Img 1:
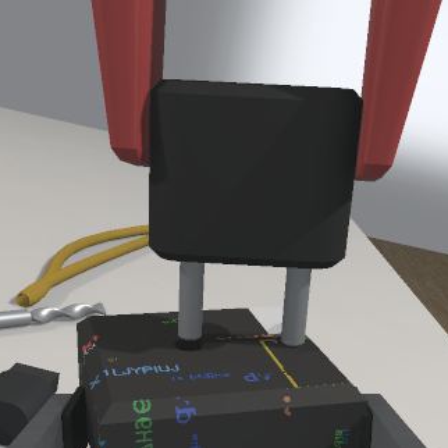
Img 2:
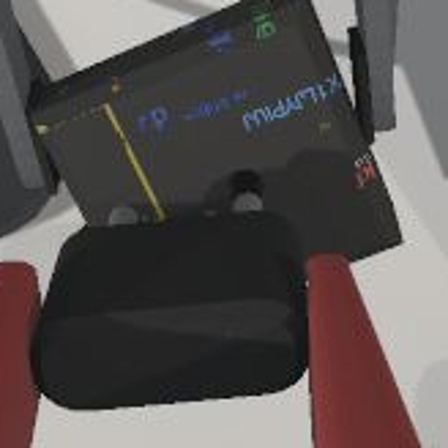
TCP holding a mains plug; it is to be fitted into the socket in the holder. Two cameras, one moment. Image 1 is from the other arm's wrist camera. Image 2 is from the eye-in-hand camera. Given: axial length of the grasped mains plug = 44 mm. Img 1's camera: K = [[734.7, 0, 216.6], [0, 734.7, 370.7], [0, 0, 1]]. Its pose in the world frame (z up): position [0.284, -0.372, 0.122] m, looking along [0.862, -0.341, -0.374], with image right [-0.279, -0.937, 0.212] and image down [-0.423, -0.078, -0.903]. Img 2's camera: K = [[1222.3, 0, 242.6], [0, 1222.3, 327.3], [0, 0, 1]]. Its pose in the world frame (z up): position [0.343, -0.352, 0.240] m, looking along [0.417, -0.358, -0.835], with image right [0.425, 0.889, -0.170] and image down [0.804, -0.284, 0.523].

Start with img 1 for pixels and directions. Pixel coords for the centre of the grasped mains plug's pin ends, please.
(240, 340)
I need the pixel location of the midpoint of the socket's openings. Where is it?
(239, 341)
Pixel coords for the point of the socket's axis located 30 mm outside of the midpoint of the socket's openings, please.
(248, 176)
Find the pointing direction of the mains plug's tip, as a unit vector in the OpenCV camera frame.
[-0.05, 0.92, 0.39]
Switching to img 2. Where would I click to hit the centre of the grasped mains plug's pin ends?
(185, 211)
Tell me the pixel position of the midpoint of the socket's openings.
(187, 210)
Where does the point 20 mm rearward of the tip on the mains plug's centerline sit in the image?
(179, 271)
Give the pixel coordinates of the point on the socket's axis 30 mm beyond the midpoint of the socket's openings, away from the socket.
(176, 296)
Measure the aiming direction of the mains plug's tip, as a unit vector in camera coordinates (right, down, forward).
[0.01, -0.50, 0.87]
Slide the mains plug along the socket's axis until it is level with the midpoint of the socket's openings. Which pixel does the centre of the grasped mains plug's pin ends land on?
(186, 210)
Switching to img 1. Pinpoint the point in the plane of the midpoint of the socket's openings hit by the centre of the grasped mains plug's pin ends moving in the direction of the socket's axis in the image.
(240, 341)
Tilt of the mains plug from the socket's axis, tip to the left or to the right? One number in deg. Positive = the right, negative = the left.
0
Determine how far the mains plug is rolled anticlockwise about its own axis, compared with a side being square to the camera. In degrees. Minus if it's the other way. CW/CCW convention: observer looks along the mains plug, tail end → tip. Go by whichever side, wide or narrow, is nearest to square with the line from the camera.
1
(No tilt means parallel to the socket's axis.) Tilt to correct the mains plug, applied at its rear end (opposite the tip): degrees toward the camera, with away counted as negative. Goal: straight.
2°
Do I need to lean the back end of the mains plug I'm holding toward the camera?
Yes.
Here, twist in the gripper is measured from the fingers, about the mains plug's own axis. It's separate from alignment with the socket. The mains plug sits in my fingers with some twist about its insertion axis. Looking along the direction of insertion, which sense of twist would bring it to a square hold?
Clockwise
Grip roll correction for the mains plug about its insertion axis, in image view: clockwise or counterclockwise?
clockwise
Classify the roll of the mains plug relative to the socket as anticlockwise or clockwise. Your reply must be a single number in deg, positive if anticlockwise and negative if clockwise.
-17
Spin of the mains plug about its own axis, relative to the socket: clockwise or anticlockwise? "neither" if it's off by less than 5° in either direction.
Clockwise
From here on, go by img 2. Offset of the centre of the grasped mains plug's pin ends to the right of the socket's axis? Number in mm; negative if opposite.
-0.2
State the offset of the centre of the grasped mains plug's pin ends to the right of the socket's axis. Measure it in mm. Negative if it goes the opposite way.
-0.2
